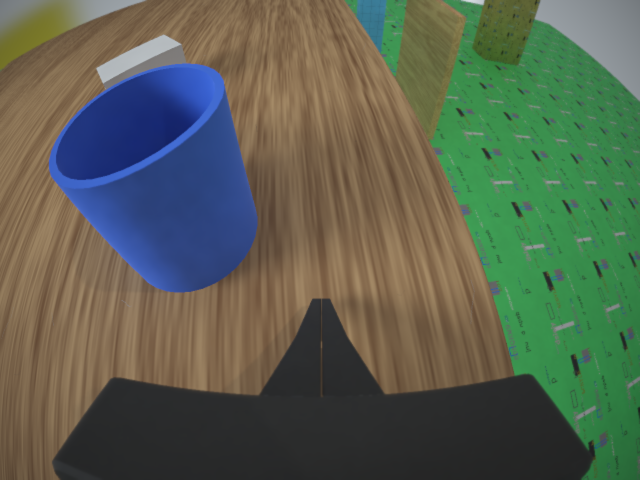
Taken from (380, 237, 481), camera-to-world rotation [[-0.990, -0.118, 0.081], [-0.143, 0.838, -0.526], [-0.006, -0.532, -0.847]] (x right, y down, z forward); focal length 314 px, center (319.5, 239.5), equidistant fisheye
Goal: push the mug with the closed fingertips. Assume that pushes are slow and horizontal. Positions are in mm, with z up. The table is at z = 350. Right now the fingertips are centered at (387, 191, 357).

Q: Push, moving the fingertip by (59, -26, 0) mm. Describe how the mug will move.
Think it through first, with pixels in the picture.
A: The push goes from (321, 301) to (209, 233).
In the picture, it goes mostly left.
The center of mass is at (163, 182). Projected to the push's height, it's at (181, 214).
The push's line passes through the center of mass.
Pushing left, through the center of mass, slides it with almost no turn.
Answer: It slides along with almost no turn.
